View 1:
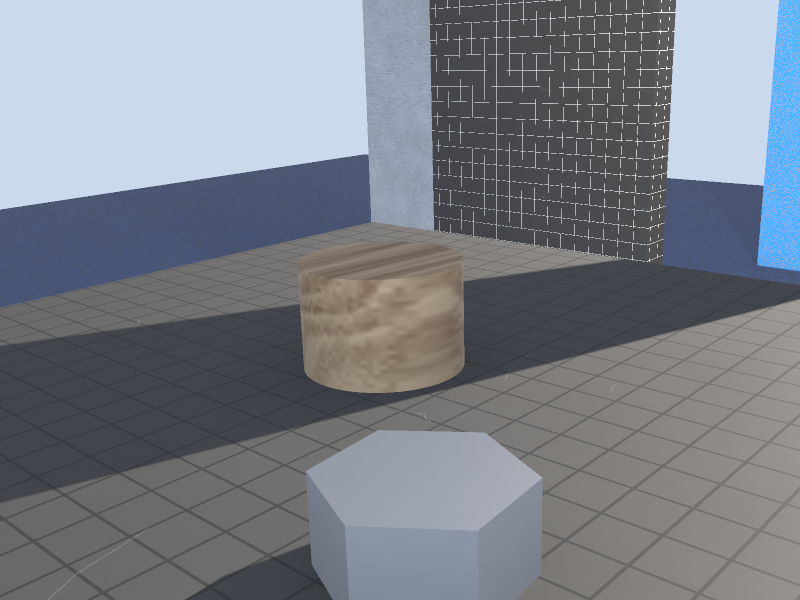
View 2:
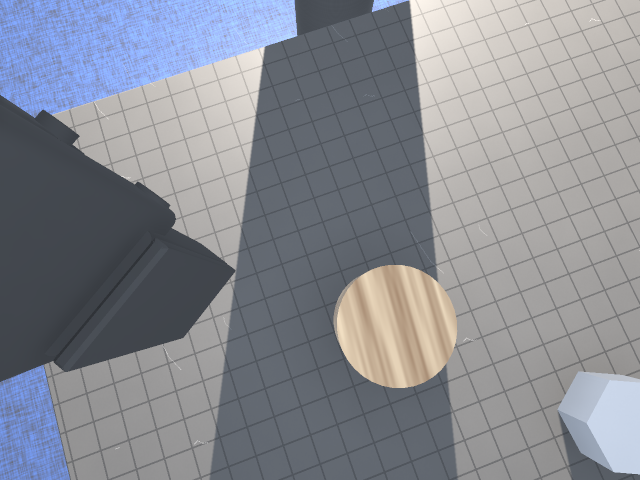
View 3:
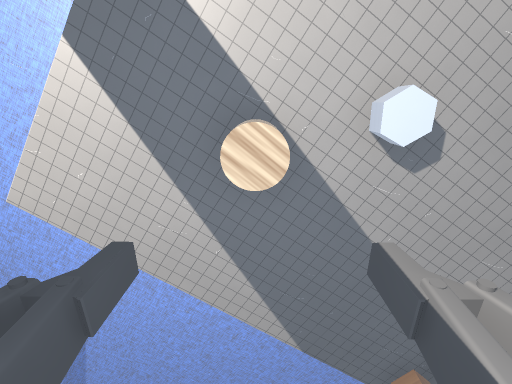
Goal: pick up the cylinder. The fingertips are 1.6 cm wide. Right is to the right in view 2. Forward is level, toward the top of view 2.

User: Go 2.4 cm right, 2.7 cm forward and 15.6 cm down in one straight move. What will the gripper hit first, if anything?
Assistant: The table
